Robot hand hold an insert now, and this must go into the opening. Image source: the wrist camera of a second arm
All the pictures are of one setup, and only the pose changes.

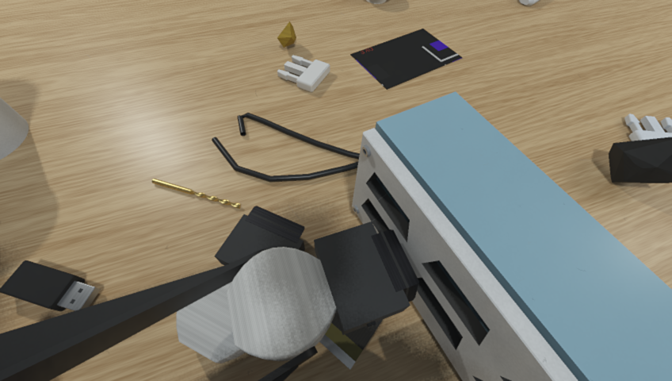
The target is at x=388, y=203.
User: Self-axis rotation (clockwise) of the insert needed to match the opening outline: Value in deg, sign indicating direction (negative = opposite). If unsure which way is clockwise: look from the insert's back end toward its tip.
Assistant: 0

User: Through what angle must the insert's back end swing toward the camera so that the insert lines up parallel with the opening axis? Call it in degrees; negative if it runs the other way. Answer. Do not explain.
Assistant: 2

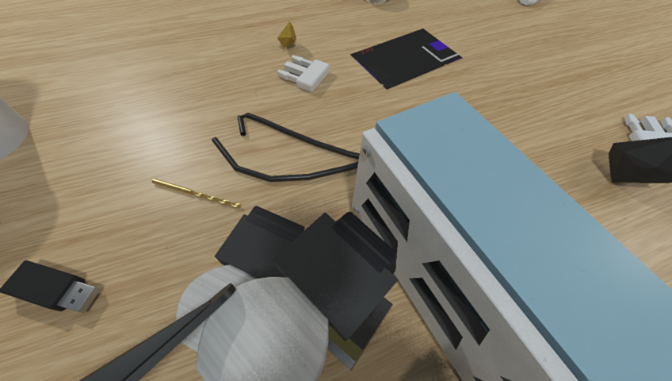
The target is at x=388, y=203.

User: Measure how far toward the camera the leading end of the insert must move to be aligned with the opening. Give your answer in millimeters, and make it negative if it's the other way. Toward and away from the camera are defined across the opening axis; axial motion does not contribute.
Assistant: -3

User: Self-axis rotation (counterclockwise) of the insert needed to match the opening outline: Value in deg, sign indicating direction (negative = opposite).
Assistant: 3

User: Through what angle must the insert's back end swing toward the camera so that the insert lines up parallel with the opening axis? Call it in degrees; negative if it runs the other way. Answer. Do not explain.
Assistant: -5

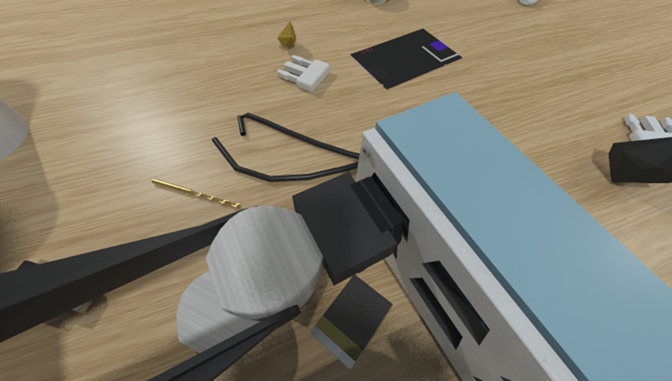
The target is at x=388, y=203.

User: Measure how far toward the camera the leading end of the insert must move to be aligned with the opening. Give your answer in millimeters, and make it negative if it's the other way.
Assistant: 0

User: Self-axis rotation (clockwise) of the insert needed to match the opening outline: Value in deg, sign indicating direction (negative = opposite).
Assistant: 0

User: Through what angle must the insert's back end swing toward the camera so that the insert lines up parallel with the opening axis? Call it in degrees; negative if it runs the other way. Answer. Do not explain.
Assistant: 0

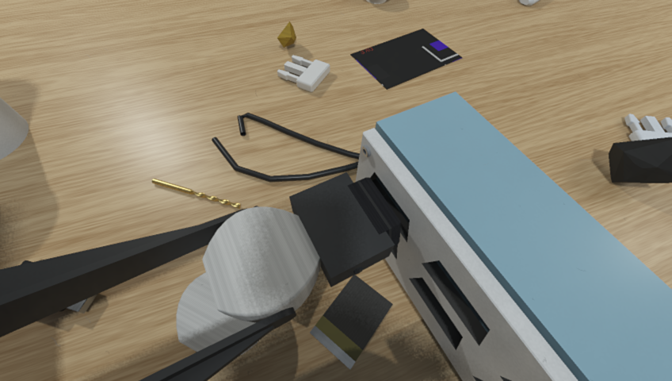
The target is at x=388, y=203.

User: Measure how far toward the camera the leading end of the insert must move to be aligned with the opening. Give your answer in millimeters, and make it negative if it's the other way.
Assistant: -1

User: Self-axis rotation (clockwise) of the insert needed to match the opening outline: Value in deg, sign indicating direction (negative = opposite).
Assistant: 0

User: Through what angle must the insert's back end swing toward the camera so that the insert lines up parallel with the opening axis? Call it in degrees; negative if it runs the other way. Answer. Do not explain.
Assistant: 1

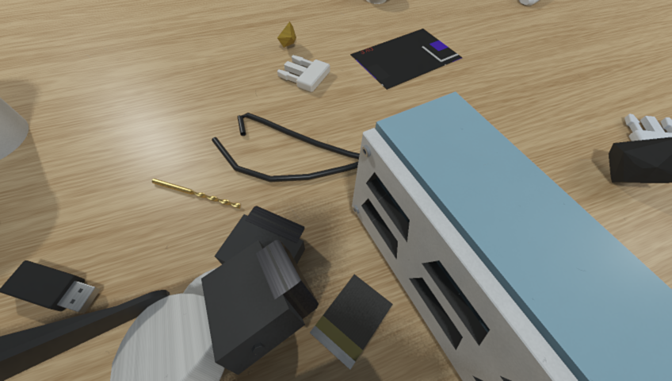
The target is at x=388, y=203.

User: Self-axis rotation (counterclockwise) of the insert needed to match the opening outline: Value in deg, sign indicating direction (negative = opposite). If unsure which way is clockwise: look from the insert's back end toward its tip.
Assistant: -24

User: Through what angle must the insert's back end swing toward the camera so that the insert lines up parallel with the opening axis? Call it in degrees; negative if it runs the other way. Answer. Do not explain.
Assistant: 8

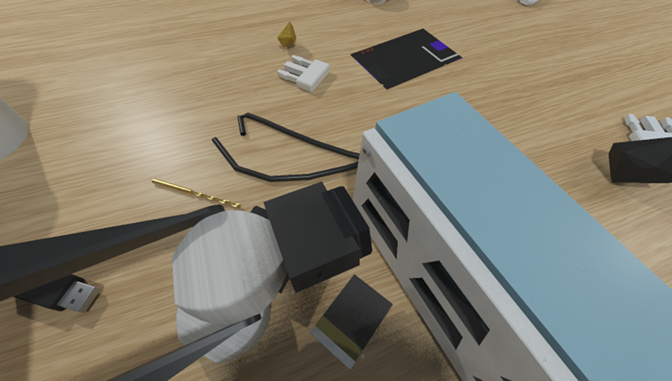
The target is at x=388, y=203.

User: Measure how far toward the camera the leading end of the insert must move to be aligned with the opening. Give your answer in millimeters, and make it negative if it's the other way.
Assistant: 1

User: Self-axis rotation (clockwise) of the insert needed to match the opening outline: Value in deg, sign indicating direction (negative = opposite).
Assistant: 10

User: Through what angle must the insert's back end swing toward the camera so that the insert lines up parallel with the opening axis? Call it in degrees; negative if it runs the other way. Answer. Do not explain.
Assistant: 3

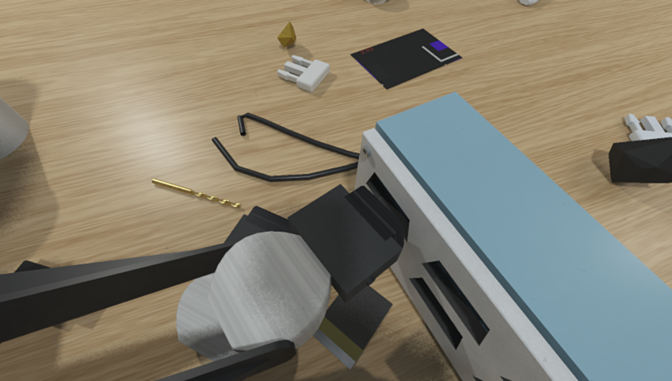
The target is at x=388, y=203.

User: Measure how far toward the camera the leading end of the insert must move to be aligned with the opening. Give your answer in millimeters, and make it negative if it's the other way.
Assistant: -1

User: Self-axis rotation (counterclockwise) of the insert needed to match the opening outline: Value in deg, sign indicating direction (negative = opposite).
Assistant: -2

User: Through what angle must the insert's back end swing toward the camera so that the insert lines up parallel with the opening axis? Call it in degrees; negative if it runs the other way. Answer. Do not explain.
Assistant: -4

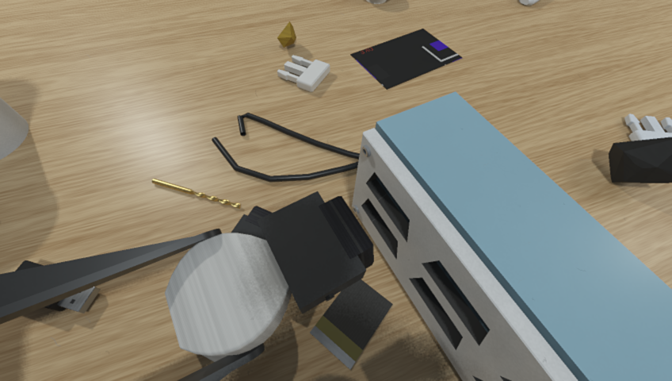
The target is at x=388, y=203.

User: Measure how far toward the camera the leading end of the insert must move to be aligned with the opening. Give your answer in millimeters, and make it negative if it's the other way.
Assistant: -1

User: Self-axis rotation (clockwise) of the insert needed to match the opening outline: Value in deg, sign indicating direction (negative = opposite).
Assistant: -2

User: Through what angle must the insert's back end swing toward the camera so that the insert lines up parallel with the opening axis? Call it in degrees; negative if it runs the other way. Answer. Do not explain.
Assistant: 1
